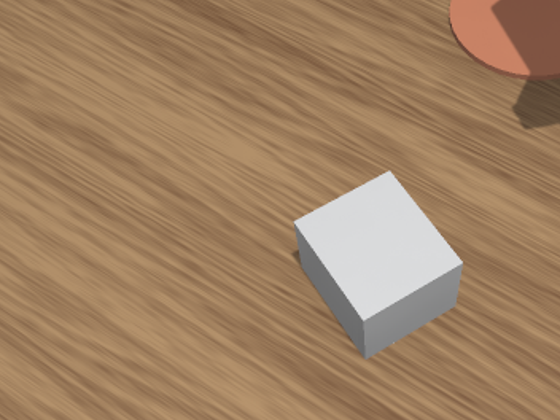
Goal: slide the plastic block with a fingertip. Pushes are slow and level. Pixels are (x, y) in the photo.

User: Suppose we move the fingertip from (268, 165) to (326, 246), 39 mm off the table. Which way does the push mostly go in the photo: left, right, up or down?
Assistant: down

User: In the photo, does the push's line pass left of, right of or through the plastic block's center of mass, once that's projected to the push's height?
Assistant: Left of it

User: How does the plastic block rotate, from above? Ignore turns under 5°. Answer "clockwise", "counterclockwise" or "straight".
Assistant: counterclockwise
